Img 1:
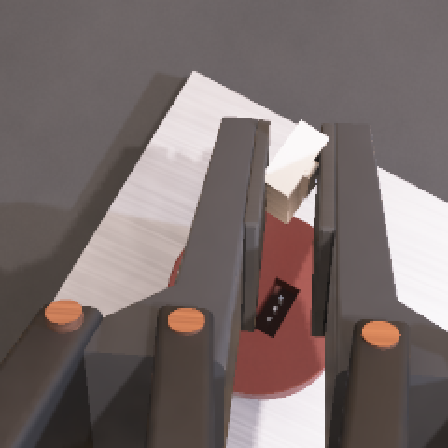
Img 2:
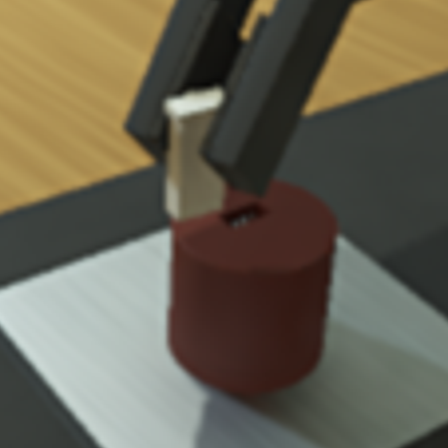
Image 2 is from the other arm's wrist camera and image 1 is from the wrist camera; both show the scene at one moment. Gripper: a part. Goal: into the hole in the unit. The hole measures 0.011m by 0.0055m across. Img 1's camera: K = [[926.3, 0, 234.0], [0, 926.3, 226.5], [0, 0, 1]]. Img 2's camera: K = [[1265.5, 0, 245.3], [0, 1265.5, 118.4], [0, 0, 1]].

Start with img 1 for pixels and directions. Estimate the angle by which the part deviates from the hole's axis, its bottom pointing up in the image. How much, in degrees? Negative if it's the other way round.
0
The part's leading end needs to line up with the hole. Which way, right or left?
Left
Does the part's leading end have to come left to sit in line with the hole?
Yes
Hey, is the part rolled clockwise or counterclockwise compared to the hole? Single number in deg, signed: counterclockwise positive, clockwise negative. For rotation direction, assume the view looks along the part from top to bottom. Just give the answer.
-5
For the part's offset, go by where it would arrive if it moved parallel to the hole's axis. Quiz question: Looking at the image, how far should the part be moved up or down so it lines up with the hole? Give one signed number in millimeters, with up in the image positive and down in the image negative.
-19.8 mm
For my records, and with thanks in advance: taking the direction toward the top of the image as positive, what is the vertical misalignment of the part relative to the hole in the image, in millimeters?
+19.8 mm
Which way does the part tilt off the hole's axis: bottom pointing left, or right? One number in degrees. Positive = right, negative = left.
-1
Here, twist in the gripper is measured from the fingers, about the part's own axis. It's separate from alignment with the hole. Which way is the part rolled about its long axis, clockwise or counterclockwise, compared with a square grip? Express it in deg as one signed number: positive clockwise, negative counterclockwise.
+30
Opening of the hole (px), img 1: [274, 307]
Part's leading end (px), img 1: [291, 195]
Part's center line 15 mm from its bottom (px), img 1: [293, 175]
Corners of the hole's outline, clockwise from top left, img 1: [276, 276], [300, 290], [273, 338], [249, 324]
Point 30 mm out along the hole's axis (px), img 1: [272, 284]
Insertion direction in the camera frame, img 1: [0.06, 0.21, 0.98]
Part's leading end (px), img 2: [194, 209]
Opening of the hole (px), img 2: [244, 214]
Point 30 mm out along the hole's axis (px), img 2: [253, 98]
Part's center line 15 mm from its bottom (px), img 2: [197, 147]
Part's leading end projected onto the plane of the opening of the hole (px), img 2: [192, 256]
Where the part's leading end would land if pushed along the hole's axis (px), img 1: [291, 210]
